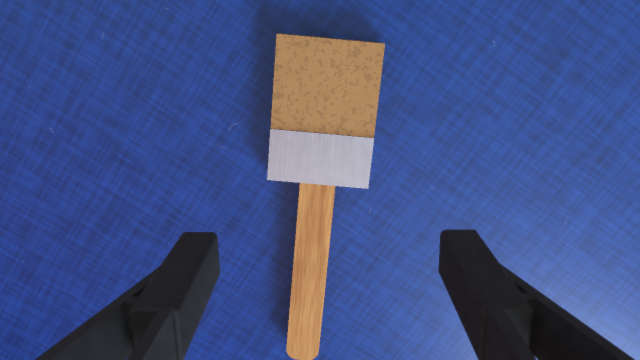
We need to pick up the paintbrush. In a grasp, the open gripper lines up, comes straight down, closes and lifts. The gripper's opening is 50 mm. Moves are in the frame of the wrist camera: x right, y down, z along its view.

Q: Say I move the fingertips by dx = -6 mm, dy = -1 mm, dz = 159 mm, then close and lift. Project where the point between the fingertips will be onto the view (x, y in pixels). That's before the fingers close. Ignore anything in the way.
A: (312, 210)

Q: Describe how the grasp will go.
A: It's held firmly, and lifts cleanly.
